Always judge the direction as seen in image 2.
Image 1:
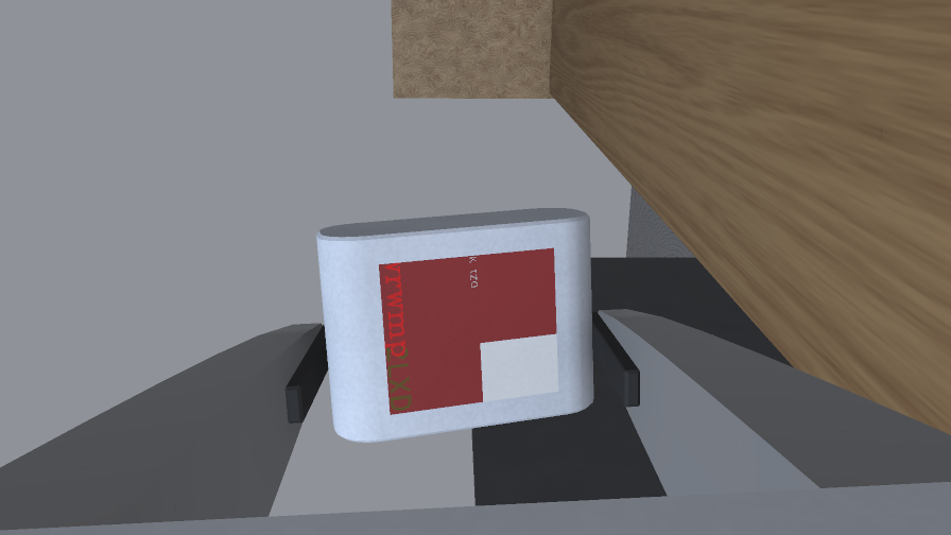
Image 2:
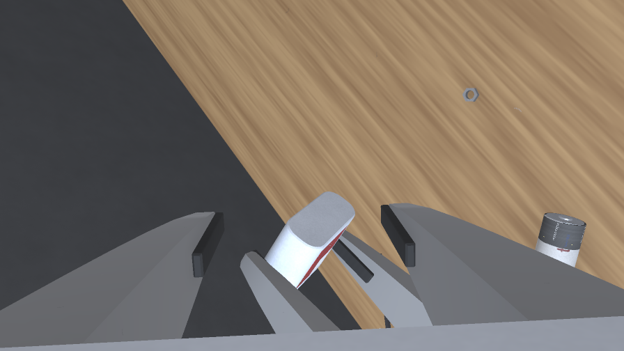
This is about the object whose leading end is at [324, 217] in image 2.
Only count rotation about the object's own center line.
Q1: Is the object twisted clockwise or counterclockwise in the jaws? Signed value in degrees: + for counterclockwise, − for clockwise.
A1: 12

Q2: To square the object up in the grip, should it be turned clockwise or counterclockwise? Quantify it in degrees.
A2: clockwise, 12°

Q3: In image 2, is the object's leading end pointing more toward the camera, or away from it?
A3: toward
